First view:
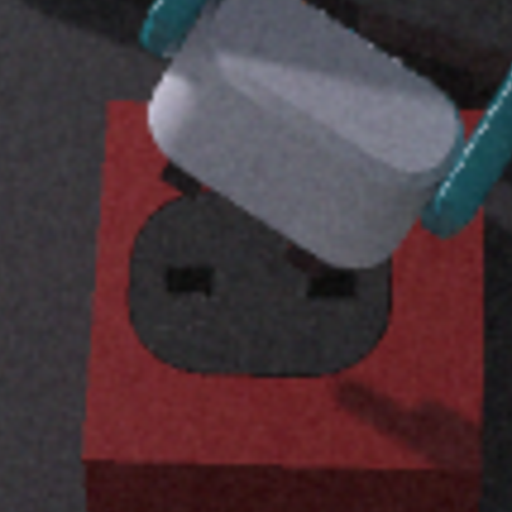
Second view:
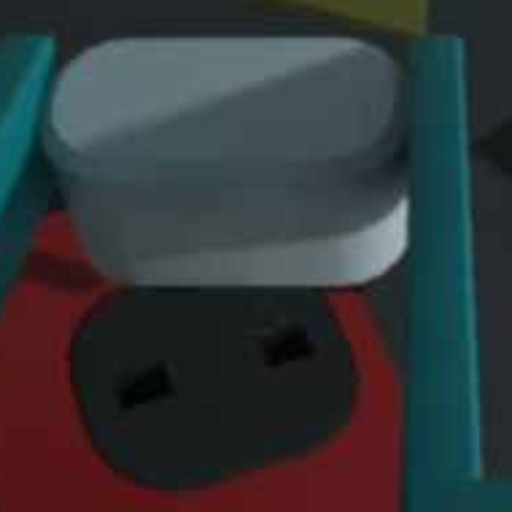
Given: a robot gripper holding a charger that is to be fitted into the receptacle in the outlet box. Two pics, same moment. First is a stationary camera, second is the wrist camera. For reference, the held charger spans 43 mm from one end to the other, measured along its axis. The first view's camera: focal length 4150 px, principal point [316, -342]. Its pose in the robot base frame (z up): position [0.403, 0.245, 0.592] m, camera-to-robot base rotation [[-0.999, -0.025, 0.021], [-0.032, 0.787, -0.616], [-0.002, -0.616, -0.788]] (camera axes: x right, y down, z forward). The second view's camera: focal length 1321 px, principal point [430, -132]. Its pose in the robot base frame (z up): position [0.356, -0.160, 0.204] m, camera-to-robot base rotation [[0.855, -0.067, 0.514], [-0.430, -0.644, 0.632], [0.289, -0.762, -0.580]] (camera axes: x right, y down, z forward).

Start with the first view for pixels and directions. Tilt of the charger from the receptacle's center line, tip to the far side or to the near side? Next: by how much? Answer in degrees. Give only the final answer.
far side, 1°
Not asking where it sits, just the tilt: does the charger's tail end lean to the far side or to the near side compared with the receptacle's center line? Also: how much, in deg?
near side, 1°
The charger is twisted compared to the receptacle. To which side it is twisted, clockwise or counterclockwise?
Clockwise
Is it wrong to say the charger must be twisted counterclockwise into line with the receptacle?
No
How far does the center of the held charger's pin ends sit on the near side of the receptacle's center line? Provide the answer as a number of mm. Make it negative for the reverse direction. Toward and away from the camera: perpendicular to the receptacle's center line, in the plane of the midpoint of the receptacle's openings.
+1
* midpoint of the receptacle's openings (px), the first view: [260, 281]
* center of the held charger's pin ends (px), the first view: [242, 221]
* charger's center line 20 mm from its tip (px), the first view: [283, 157]
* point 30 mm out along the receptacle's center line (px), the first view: [258, 181]
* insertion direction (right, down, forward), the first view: [0.00, 0.62, 0.79]
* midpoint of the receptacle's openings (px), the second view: [216, 365]
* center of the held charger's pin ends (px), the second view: [259, 279]
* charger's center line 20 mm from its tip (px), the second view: [245, 204]
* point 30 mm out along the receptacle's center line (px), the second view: [261, 240]
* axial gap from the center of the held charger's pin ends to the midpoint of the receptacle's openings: 19 mm
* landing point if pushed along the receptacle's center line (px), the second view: [231, 356]
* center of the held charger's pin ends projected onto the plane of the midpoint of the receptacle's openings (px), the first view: [244, 285]
